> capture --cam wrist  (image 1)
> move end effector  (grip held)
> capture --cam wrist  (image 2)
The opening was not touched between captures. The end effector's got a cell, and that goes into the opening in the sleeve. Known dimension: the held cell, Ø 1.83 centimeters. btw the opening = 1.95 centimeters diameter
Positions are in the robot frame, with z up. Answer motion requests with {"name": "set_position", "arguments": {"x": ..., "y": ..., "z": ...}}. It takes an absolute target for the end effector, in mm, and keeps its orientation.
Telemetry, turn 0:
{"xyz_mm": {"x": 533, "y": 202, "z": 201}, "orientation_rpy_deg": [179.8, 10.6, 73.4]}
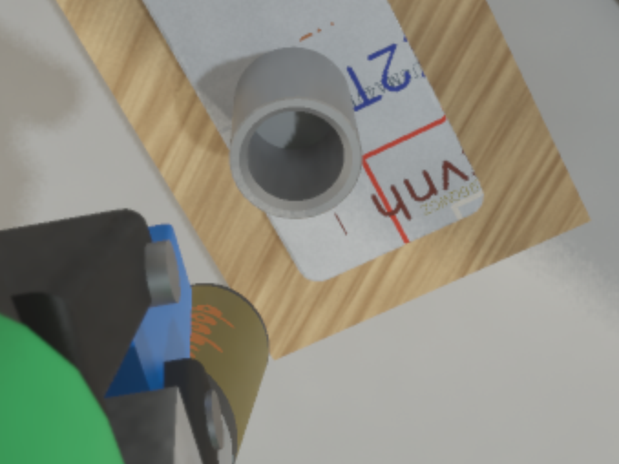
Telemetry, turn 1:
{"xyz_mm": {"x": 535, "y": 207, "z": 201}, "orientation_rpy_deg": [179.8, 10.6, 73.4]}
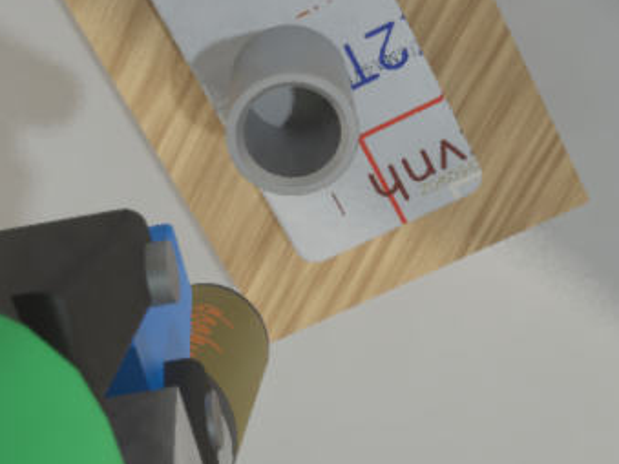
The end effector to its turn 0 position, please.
{"name": "set_position", "arguments": {"x": 533, "y": 202, "z": 201}}

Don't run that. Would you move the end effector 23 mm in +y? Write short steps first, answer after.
Now at {"x": 535, "y": 207, "z": 201}
Move by {"x": 0, "y": 23, "z": 0}
x: 535 + 0 = 535
y: 207 + 23 = 230
z: 201 + 0 = 201
Answer: {"name": "set_position", "arguments": {"x": 535, "y": 230, "z": 201}}

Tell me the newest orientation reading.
[179.8, 10.6, 73.4]
